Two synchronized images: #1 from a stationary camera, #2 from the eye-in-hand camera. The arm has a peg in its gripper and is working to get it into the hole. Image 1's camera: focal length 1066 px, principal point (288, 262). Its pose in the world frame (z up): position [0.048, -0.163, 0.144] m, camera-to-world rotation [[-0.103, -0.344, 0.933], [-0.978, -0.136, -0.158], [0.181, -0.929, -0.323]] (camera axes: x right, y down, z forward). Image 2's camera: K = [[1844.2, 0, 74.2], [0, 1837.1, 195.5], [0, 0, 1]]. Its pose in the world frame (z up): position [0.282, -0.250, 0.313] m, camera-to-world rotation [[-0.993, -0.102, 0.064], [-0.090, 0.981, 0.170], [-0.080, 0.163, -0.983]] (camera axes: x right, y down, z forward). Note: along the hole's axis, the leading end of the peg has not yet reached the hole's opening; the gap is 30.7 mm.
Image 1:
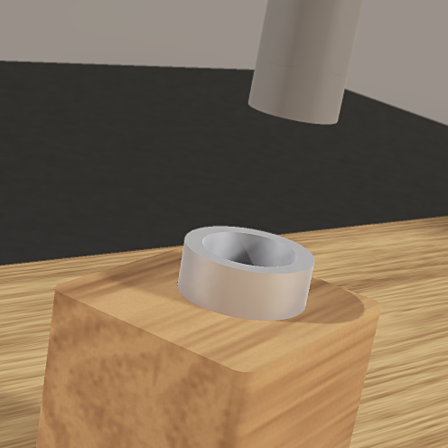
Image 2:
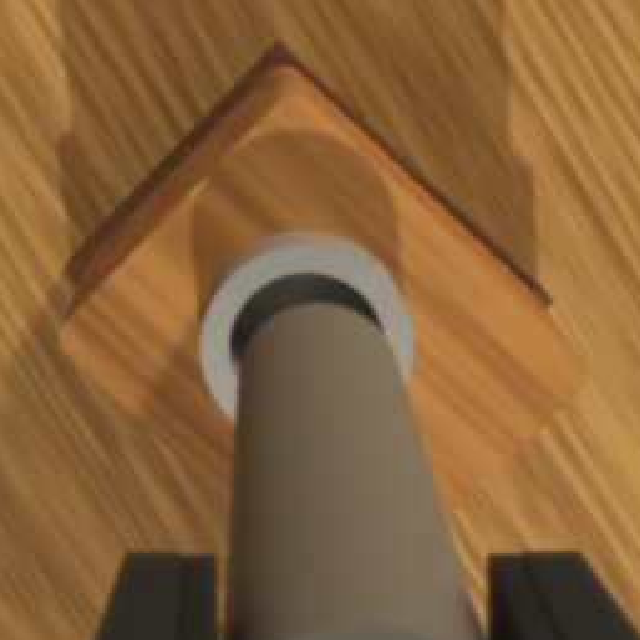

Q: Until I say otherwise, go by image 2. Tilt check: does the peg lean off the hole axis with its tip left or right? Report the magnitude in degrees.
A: Right, 1°
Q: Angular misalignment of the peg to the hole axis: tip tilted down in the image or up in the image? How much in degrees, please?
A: Down, 1°
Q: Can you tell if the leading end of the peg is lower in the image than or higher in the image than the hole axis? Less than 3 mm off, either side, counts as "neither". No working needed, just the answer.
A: Higher
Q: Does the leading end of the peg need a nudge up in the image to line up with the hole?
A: No
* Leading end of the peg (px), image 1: (292, 112)
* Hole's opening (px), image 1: (250, 248)
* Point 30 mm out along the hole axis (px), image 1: (274, 113)
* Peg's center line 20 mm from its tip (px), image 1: (312, 15)
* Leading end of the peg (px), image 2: (318, 381)
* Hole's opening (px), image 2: (306, 348)
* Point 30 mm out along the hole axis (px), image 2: (318, 410)
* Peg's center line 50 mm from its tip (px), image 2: (334, 514)
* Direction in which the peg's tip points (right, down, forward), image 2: [0.10, -0.14, 0.98]
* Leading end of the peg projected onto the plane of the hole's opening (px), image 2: (306, 321)
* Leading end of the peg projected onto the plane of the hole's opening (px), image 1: (266, 250)
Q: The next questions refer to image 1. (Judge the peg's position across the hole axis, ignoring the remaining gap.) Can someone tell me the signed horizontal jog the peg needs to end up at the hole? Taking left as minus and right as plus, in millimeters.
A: -3.6 mm
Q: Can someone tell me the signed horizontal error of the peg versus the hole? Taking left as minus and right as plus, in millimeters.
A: +3.6 mm
